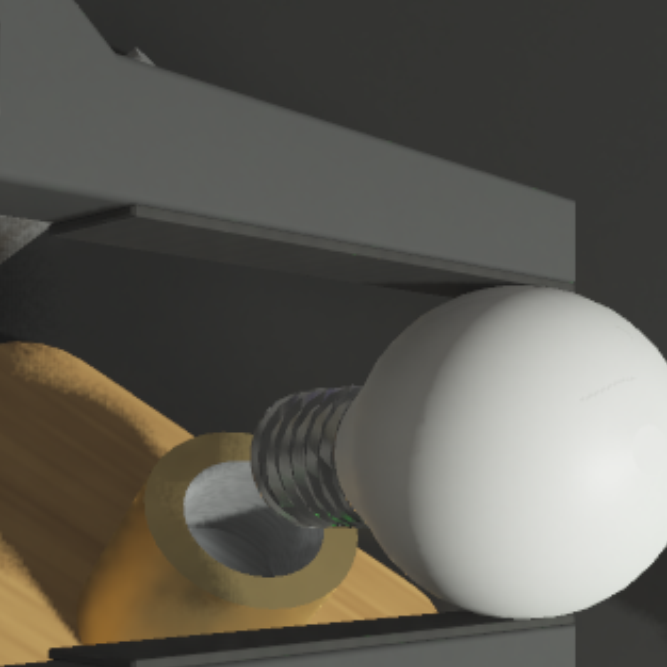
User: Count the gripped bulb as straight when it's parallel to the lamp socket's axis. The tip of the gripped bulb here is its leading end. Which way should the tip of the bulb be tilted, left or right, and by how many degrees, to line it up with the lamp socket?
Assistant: Right, 26.7 degrees
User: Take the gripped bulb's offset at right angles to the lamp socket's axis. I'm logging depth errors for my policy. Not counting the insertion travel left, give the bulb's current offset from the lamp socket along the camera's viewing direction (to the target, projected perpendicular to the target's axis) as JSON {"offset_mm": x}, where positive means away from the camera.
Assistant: {"offset_mm": -3.1}
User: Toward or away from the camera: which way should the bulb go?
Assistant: Away from the camera
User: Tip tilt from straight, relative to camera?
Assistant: 20.3° away from the camera.
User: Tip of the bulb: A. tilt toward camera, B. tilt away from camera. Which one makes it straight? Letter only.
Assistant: A
